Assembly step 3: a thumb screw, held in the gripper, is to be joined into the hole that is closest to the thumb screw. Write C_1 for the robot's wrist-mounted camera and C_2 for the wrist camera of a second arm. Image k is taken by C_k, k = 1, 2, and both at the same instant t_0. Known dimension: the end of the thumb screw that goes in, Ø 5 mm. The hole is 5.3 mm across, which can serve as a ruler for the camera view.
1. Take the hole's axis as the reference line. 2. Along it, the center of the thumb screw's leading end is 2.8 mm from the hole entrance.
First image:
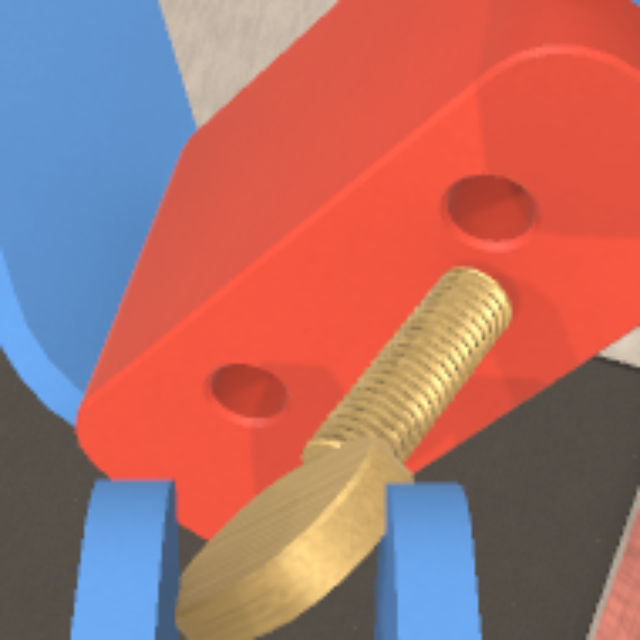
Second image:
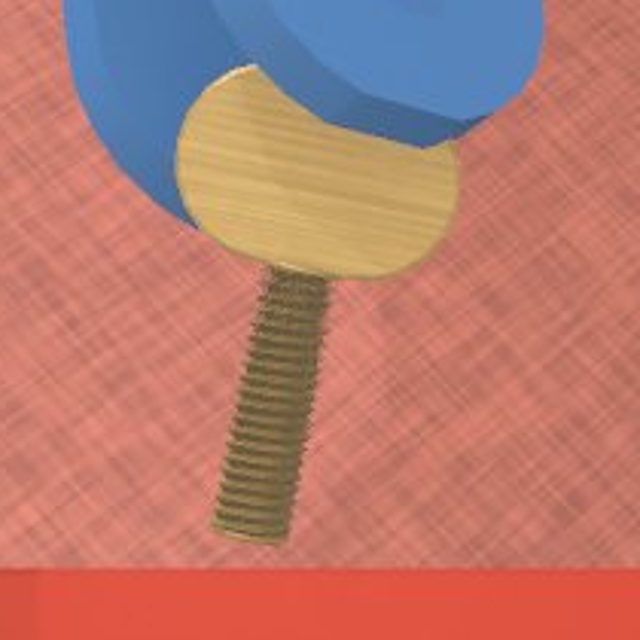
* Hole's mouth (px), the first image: [490, 213]
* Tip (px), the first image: [476, 298]
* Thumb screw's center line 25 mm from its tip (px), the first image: [252, 586]
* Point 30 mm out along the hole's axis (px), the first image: [403, 623]
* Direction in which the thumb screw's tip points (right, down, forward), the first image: [0.50, -0.56, 0.66]
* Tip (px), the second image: [248, 535]
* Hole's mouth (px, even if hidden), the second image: [181, 579]
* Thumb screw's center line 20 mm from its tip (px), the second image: [314, 203]
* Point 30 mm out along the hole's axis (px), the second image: [197, 84]
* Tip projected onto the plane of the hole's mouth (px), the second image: [247, 583]
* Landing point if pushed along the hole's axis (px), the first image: [483, 265]
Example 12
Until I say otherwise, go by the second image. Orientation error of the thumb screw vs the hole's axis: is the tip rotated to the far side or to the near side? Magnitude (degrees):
Far side, 17 deg
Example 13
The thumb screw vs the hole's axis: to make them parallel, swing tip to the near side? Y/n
Yes
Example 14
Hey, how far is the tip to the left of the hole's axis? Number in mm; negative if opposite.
-3.8
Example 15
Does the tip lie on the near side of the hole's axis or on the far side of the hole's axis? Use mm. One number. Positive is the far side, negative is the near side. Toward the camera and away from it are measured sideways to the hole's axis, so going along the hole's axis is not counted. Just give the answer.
2.2
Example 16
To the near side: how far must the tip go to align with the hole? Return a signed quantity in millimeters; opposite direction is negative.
2.2
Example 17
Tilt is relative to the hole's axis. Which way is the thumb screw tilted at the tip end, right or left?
Left
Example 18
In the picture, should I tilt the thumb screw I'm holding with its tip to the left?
No
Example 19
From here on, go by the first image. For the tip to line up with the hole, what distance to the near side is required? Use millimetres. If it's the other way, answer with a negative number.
4.3
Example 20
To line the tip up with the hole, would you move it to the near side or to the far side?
Near side
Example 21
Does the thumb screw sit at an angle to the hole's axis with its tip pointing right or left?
Right
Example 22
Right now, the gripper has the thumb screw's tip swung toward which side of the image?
Right
